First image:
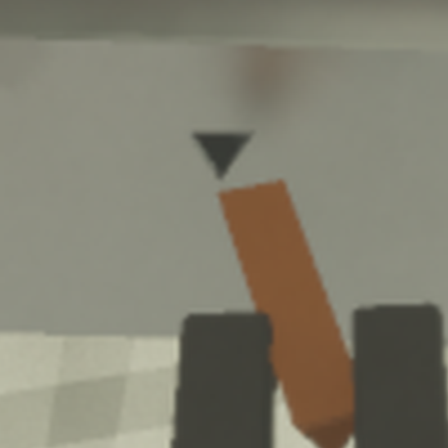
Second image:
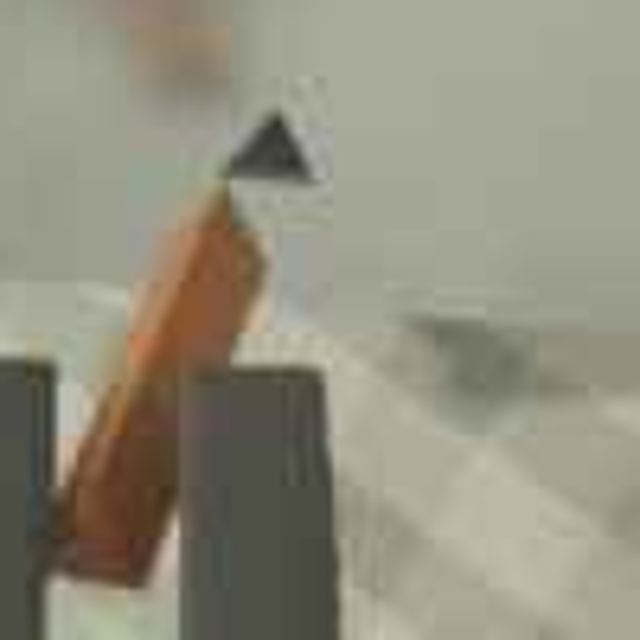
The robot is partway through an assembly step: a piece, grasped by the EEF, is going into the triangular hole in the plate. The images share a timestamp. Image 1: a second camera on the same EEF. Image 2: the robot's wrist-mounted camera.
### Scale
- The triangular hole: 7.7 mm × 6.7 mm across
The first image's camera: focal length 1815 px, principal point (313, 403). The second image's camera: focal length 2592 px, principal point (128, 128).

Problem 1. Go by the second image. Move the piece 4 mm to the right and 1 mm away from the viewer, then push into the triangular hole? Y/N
No. Tilt the piece's rear end 14° to the right and 4° away from the viewer, pivoting on its leading end. Twist it 5° clockwise, as seen from its rear end. Then make that move, and guide it straight in.

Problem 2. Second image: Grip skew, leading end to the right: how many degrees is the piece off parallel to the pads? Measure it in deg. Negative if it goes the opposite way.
+13
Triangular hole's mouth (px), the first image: (219, 149)
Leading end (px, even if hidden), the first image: (251, 199)
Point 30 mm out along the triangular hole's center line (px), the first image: (203, 322)
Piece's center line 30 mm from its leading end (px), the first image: (316, 387)
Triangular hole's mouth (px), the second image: (270, 156)
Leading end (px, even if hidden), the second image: (221, 227)
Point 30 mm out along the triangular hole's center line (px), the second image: (289, 423)
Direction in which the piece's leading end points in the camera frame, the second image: [0.25, -0.49, 0.83]
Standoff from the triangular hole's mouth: 9 mm
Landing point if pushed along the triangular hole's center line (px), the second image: (218, 152)
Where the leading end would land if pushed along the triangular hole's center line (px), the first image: (254, 149)

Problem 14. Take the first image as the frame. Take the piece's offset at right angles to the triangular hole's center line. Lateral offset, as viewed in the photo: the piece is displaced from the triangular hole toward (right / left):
Right

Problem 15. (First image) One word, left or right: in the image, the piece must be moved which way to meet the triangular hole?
left
